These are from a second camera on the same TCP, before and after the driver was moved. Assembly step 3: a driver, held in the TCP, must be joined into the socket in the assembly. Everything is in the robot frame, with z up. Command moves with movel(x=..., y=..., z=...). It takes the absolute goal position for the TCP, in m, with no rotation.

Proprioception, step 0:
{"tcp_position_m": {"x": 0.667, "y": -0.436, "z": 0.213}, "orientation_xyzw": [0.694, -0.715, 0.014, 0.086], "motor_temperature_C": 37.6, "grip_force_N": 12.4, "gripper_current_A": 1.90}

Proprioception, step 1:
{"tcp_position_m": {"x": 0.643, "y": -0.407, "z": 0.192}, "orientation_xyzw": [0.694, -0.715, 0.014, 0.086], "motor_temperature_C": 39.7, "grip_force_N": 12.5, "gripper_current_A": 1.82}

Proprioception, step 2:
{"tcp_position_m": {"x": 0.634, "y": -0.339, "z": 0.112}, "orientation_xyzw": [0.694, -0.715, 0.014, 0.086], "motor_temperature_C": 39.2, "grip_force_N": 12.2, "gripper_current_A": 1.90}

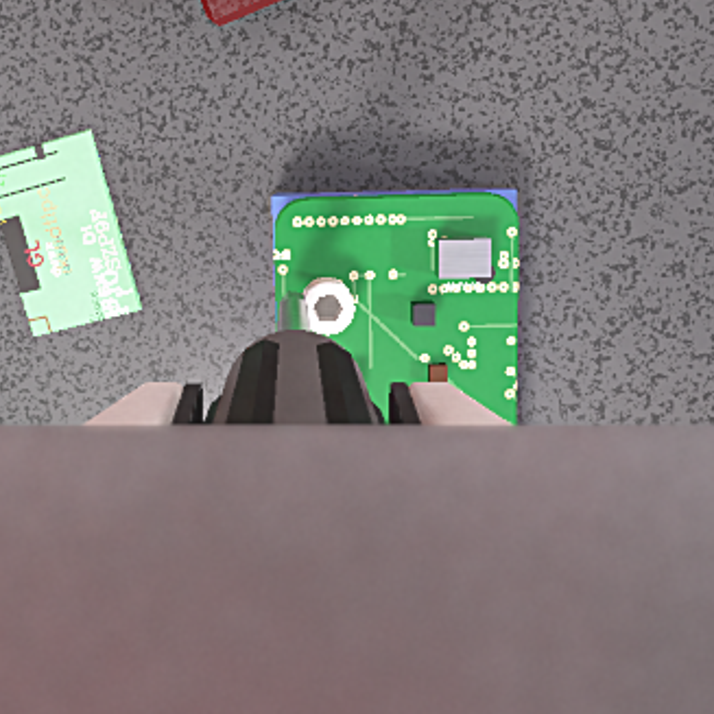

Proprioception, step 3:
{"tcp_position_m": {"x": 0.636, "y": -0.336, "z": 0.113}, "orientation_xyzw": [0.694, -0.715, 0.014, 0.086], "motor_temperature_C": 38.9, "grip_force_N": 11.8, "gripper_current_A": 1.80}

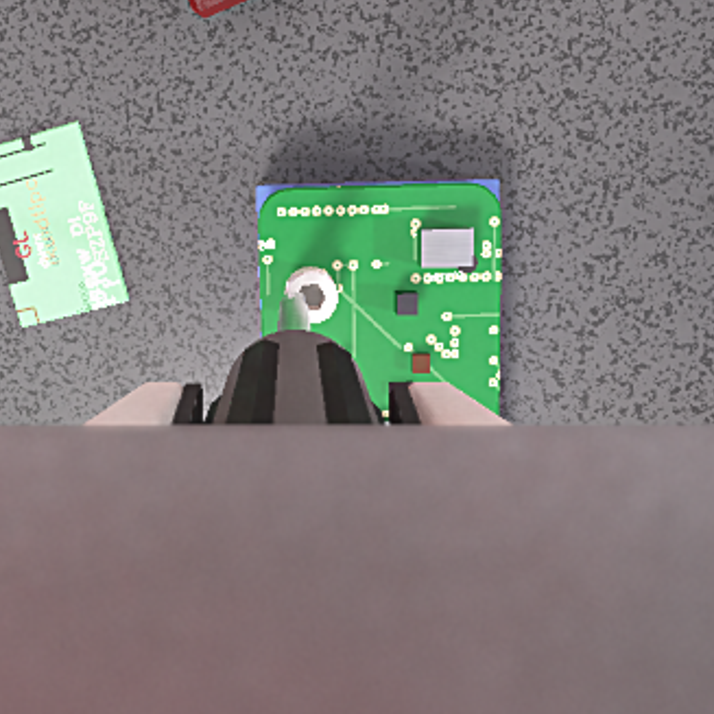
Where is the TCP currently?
{"x": 0.636, "y": -0.336, "z": 0.113}
